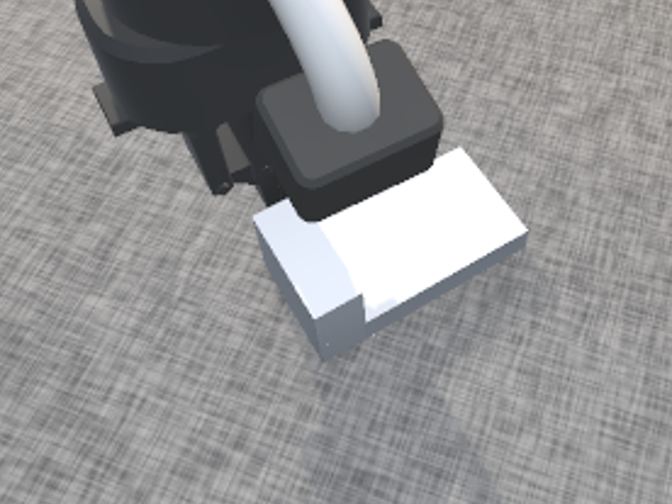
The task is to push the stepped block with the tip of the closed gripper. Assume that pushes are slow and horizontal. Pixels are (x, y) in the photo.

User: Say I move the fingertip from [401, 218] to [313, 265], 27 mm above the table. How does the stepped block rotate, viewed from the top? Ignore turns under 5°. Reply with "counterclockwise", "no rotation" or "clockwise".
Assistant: no rotation
